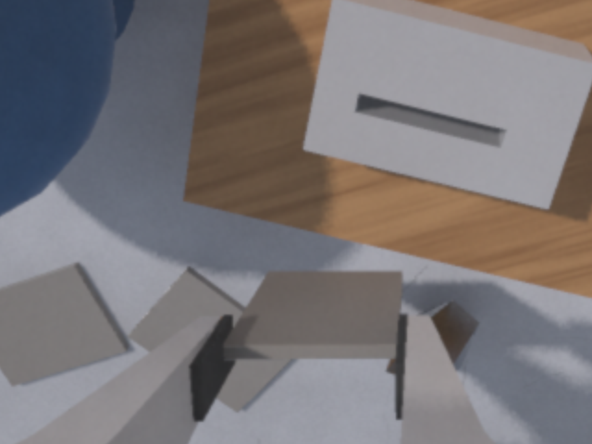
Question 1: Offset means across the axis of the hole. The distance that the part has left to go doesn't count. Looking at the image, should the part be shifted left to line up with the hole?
No
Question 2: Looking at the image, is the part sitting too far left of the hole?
Yes
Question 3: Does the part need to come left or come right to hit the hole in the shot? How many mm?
Right, 9.9 mm
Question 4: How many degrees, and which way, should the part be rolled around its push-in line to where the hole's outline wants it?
14° clockwise.
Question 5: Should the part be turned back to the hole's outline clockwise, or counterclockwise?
clockwise
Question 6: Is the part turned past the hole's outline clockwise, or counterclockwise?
counterclockwise
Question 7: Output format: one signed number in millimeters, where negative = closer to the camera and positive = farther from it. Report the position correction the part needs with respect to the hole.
-31.6
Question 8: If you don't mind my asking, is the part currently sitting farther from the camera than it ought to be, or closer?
farther
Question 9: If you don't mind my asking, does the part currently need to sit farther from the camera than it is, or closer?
closer
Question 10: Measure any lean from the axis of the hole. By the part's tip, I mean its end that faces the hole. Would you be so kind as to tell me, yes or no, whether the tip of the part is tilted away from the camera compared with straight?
Yes
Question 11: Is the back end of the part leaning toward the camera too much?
Yes
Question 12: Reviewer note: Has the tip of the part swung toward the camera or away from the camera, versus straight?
The tip has swung 11° away from the camera.
